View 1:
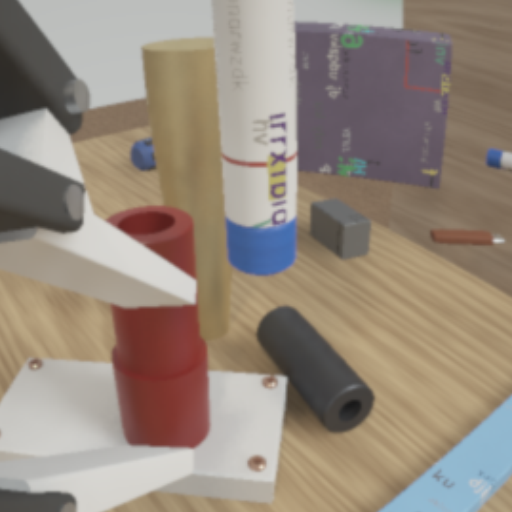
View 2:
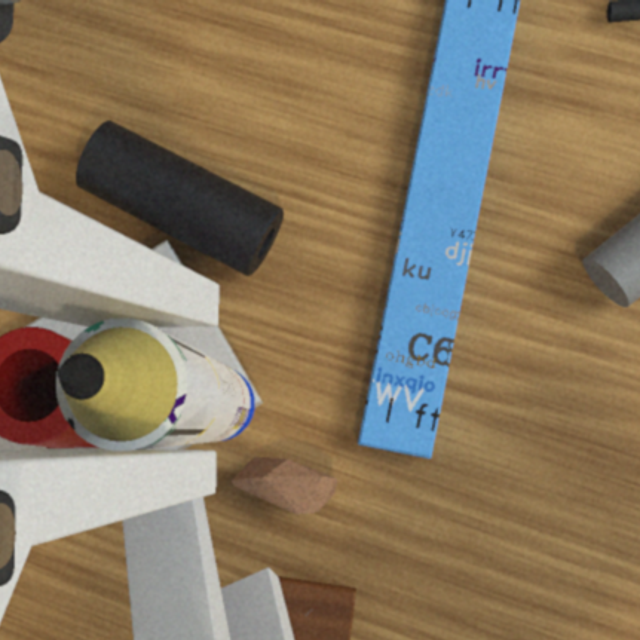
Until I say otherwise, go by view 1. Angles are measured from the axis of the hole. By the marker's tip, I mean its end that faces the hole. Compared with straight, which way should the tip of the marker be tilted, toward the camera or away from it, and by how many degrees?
Toward the camera, 3°
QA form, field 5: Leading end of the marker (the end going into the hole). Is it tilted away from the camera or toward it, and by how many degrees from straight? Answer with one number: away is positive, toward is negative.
3°
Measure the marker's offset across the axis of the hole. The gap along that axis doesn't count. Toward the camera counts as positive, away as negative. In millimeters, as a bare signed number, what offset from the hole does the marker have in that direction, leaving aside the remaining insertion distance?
29.0
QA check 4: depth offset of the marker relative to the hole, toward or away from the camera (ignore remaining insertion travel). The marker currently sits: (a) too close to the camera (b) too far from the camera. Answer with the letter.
a
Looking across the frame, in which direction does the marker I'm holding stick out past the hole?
To the right.
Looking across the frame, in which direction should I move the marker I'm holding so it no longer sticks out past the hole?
To the left.
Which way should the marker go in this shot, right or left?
It should go left.
